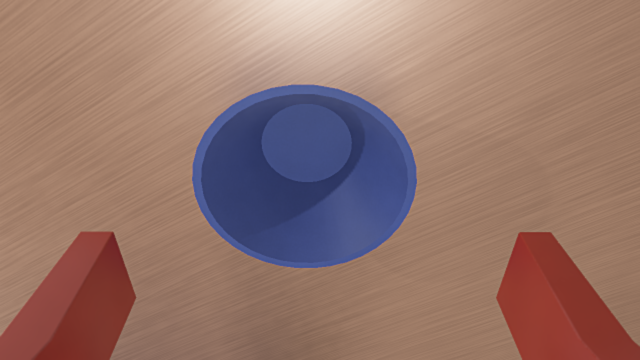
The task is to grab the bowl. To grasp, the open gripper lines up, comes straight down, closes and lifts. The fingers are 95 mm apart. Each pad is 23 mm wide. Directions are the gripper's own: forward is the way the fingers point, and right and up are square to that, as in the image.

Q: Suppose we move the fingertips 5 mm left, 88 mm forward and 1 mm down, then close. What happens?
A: It's held firmly, and lifts cleanly.

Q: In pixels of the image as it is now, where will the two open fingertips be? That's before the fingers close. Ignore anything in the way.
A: (191, 112) and (420, 113)

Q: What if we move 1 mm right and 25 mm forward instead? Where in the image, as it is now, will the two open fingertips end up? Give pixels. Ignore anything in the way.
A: (159, 205) and (480, 206)

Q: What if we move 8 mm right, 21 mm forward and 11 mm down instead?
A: (185, 241) and (499, 242)
